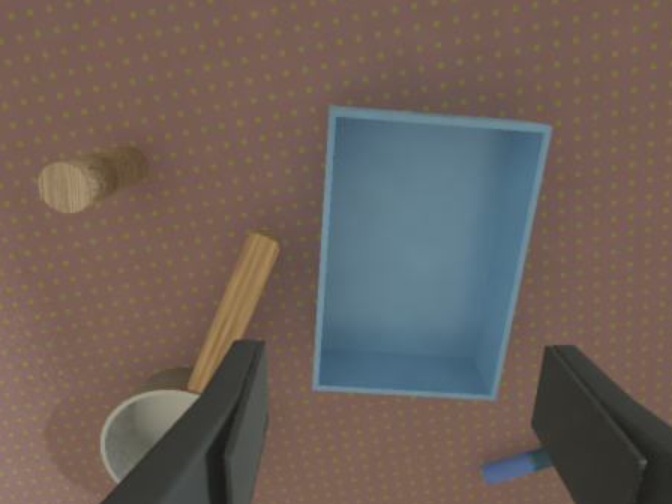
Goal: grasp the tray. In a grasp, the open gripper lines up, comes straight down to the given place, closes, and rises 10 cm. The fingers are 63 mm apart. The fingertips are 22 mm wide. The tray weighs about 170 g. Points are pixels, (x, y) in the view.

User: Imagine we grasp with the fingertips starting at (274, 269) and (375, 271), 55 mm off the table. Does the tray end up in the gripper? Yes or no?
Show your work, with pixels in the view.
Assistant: Way in: clear.
Between the pads: nothing. They close 3 mm short of it.
Answer: No
